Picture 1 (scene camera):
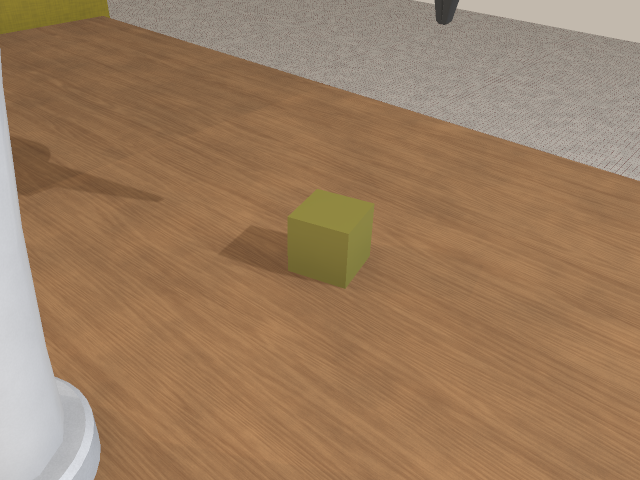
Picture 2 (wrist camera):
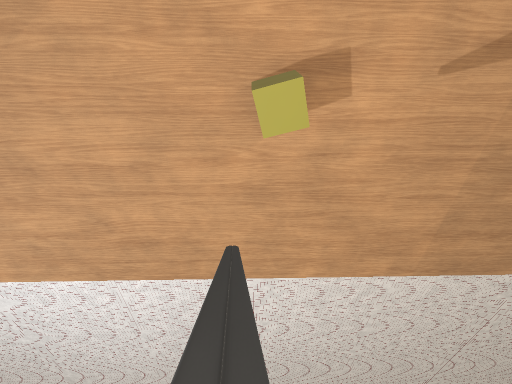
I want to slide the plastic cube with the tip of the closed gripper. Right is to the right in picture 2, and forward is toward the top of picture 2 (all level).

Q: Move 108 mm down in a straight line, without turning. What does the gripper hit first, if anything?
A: Nothing
